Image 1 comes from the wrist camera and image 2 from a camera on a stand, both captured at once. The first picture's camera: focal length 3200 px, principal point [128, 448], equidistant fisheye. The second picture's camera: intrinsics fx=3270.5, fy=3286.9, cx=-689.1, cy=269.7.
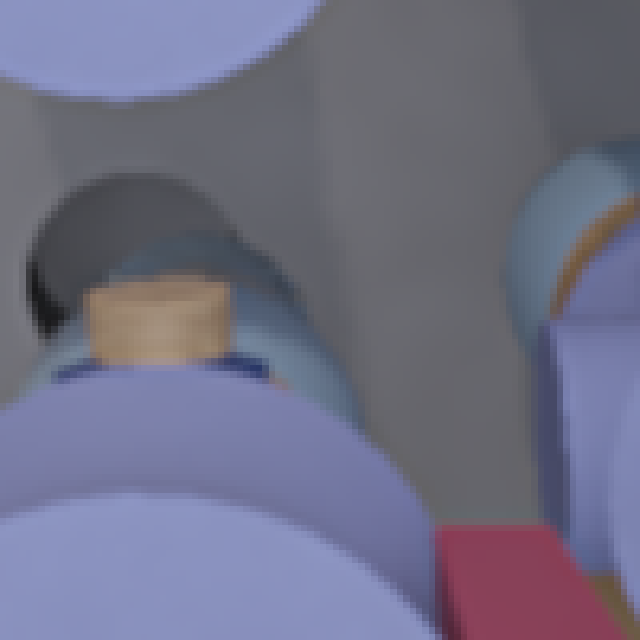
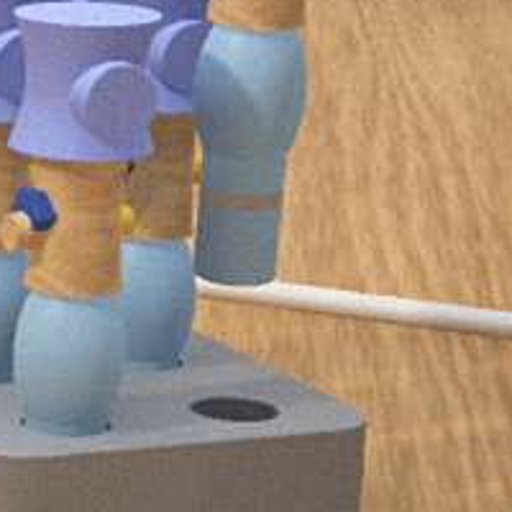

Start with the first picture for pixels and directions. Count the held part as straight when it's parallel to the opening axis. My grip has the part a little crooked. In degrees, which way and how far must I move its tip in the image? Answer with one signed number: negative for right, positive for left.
3°

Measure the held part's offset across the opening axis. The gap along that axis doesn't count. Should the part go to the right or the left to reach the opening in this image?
The left
